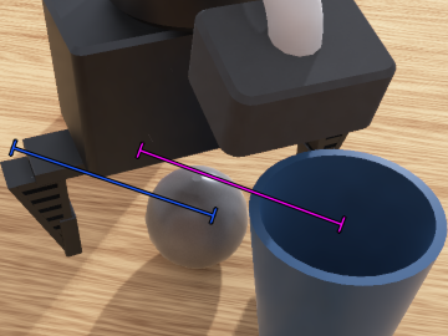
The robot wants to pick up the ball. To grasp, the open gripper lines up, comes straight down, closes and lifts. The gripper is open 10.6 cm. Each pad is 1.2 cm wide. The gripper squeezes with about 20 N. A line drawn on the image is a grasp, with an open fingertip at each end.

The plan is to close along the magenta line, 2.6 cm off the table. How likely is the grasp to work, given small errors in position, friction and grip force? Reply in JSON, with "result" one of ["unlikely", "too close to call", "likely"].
{"result": "unlikely"}
